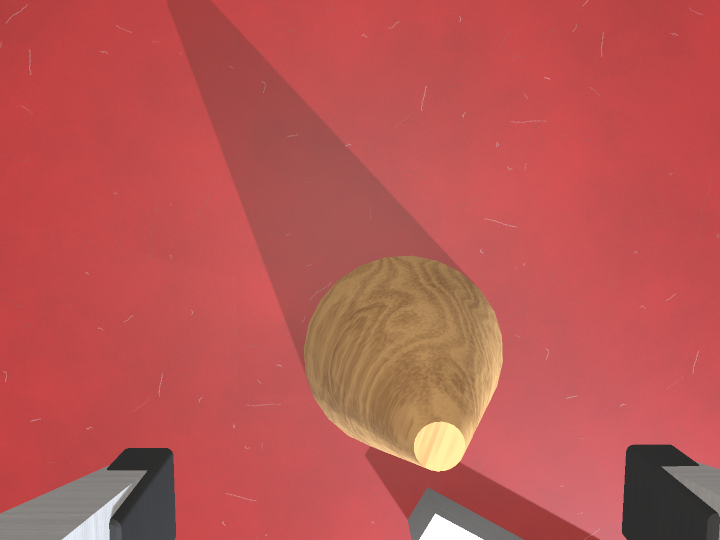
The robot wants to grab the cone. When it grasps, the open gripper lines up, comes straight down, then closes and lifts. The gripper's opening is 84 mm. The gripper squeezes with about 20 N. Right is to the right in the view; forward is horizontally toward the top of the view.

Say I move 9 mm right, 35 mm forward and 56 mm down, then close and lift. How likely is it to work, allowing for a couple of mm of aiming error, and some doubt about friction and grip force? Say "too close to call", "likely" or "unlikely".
unlikely

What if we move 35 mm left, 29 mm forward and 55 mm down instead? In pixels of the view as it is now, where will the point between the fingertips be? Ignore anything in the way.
[256, 296]

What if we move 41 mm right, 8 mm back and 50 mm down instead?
[529, 430]

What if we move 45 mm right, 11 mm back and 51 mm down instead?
[542, 436]

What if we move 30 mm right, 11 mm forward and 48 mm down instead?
[496, 363]

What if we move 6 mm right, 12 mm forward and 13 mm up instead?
[443, 463]

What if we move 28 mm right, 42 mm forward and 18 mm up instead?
[602, 280]

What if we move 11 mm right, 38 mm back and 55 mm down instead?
[420, 523]
